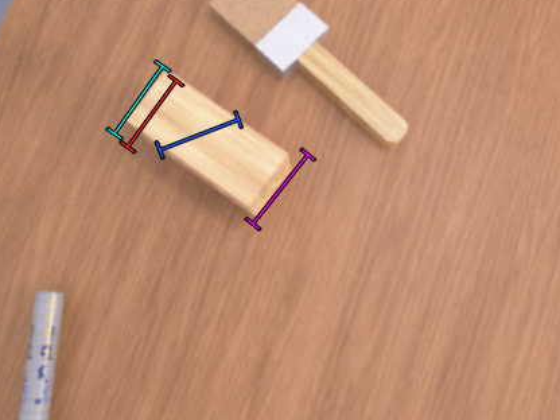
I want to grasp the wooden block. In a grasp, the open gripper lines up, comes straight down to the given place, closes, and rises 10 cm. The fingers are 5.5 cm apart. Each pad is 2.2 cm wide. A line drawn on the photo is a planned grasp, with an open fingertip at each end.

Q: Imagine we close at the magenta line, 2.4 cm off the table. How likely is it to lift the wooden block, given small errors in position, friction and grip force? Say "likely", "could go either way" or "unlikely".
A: likely
